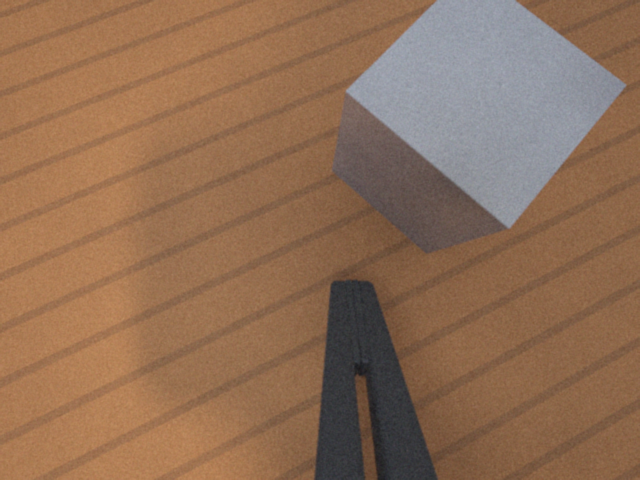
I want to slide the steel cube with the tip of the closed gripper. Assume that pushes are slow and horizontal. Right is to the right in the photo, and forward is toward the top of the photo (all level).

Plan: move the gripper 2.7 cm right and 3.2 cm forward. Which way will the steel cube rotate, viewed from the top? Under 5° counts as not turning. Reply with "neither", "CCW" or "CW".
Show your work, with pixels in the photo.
The push goes from (350, 287) to (424, 198).
In the photo, it goes mostly up.
The center of mass is at (444, 138). Projected to the push's height, it's at (426, 158).
The push's line passes right of the center of mass.
Pushing up, right of the center of mass, turns it counterclockwise.
Answer: CCW

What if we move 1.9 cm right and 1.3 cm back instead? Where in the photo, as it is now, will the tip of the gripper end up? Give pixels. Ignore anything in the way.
(407, 327)
